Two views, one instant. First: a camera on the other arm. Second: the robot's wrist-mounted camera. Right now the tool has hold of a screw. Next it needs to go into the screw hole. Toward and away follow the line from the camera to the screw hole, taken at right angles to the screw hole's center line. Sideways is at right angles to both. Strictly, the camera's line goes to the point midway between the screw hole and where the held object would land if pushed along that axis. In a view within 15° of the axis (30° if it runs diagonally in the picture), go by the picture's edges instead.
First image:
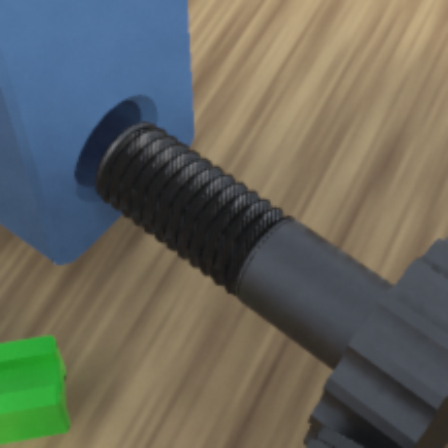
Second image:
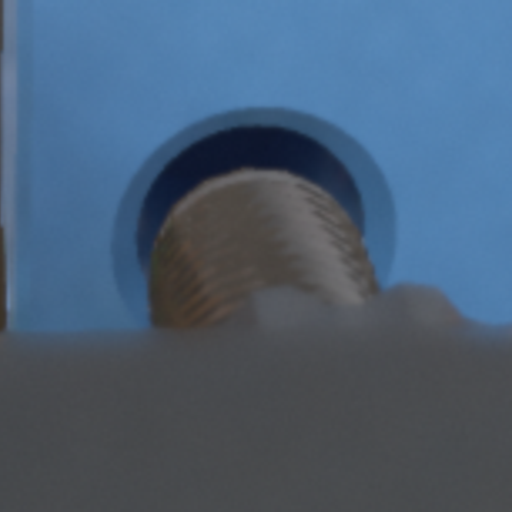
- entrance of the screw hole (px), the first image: [117, 149]
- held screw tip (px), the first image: [126, 159]
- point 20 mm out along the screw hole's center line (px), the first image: [209, 208]
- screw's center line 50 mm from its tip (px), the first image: [364, 328]
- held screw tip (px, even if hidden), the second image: [255, 268]
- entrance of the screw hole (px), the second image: [253, 243]
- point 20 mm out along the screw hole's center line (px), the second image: [293, 357]
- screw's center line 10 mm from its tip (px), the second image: [265, 319]
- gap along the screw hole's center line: 1.9 mm
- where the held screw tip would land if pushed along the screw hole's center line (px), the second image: [251, 259]
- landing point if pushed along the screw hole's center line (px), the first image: [117, 154]
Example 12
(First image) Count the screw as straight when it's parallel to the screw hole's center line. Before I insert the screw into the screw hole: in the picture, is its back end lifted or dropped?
Dropped
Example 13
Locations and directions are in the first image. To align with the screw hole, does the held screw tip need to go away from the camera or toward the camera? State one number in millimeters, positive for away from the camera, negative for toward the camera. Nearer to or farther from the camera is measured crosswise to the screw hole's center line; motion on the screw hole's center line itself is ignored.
-1.1
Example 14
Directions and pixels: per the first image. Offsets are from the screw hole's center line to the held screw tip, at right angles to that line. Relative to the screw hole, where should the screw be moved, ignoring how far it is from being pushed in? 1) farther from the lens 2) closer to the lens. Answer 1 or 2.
2
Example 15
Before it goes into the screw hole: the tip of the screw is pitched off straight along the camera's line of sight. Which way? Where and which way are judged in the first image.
Away from the lens
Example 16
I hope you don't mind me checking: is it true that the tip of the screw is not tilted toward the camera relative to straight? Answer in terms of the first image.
Yes
